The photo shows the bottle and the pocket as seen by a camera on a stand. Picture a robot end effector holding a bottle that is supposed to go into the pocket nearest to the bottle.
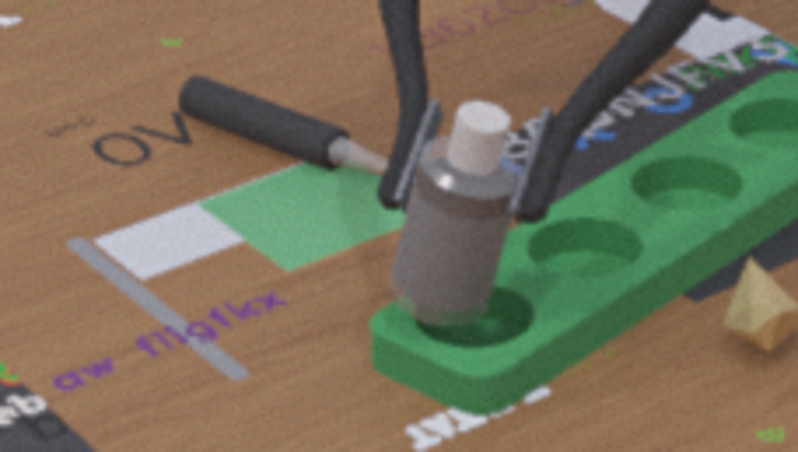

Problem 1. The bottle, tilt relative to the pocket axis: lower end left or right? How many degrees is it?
left, 13.2°

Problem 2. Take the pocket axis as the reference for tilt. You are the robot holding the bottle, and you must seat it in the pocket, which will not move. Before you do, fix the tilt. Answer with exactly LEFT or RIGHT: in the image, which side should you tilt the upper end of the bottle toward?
LEFT

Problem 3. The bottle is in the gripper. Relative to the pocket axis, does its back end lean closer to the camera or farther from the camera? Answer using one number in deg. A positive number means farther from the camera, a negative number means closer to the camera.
-6.1

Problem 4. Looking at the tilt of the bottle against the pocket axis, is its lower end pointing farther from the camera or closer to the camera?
farther

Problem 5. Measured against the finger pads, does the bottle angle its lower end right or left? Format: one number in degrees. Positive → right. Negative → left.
-20.0

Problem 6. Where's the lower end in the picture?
(437, 299)

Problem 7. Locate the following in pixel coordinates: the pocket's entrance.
(474, 315)

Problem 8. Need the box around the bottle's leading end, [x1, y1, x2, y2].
[395, 273, 478, 326]

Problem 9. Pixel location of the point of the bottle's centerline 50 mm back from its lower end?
(480, 130)

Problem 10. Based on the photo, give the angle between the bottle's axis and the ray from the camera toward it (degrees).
53.2°

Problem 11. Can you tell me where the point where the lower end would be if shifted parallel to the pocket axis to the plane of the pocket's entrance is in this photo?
(437, 316)

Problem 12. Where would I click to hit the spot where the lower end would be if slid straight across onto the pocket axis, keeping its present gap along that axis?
(474, 298)
